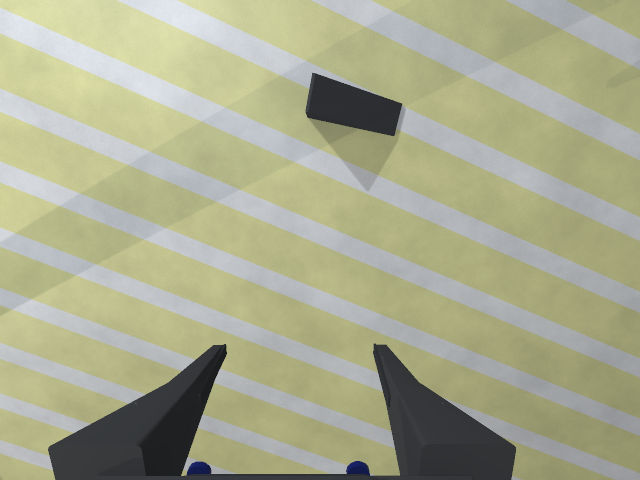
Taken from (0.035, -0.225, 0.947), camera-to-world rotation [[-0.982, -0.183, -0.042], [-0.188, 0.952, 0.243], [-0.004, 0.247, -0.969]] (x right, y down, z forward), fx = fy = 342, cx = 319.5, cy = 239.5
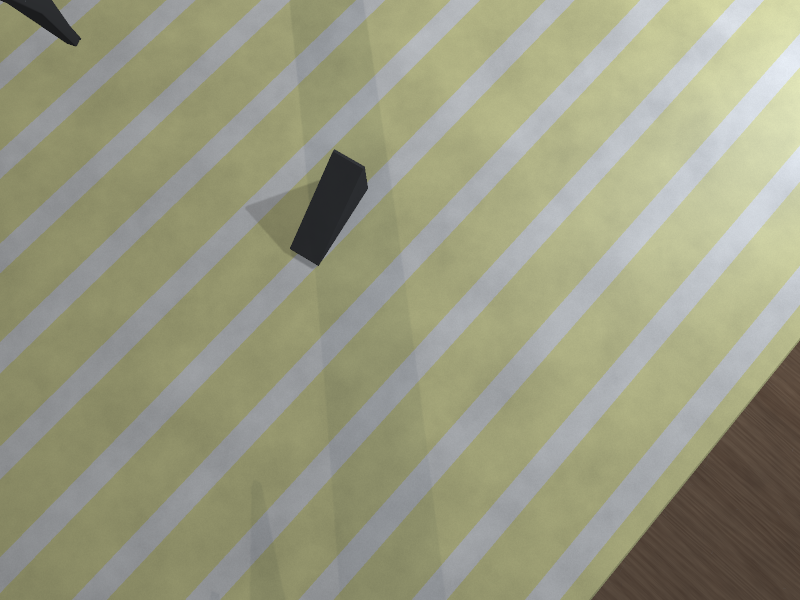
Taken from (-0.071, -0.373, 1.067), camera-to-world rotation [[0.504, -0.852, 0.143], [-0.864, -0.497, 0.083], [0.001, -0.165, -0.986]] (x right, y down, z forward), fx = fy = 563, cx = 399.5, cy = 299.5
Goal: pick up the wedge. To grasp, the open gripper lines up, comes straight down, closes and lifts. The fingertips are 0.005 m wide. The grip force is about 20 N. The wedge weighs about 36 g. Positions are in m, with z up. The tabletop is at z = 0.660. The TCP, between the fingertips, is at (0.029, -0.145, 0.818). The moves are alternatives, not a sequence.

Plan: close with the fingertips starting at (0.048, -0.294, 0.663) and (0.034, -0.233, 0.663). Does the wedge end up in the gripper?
Yes.

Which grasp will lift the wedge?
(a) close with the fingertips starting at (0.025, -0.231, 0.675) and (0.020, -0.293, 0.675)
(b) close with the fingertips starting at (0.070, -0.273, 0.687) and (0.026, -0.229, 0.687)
(a)

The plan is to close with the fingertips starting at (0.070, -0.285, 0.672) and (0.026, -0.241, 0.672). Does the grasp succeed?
No.

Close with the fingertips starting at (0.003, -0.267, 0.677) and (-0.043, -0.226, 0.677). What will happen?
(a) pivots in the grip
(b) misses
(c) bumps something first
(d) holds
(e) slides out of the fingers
c

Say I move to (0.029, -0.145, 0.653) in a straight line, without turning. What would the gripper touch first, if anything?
The table

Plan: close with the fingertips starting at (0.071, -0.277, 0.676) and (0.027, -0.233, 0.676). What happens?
It slips out as the fingers close.

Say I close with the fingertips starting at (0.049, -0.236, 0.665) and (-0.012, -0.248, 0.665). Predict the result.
A finger hits the wedge on the way in.

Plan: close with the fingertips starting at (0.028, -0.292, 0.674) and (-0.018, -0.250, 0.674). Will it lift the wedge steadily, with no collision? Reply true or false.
false

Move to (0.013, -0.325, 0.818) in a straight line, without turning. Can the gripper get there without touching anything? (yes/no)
yes
